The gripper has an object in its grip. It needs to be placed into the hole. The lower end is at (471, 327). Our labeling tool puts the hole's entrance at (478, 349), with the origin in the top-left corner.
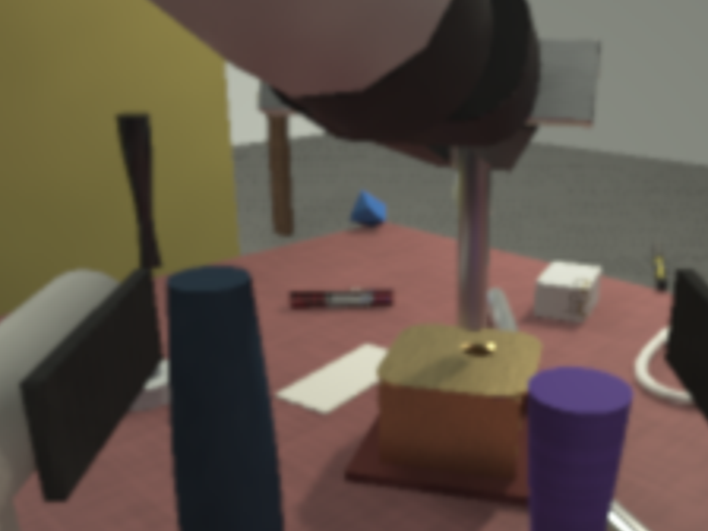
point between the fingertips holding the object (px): (477, 149)
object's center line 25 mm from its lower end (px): (473, 266)
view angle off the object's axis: 68.2°
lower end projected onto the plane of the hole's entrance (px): (470, 351)
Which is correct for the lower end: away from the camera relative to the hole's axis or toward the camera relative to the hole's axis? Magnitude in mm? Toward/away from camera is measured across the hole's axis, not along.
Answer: Unclear from this view: somewhere between 11.0 mm toward and 2.0 mm away. A closer look or another angle would help.
